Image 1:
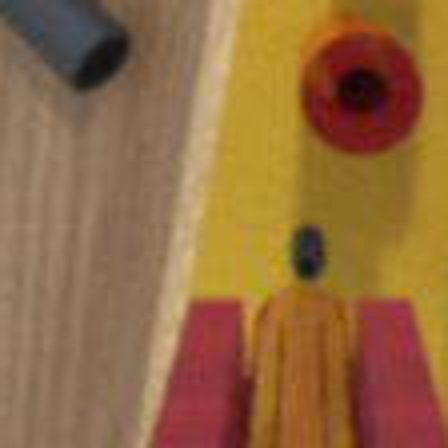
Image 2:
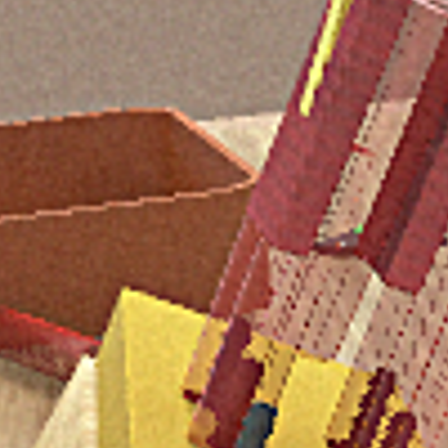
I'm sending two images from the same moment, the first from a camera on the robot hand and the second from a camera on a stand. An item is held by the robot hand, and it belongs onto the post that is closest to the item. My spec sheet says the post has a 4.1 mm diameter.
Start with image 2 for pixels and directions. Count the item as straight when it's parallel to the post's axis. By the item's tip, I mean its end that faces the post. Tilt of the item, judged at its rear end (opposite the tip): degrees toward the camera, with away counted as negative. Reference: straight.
5.8°
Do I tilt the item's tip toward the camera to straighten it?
Yes.
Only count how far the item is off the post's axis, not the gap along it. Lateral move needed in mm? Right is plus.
-0.8 mm
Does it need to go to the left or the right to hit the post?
left
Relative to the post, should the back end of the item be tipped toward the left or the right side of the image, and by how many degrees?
Toward the left side, 1.9 degrees
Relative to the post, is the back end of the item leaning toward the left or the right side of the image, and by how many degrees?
Toward the right side, 1.9 degrees
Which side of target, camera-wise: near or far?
Near.
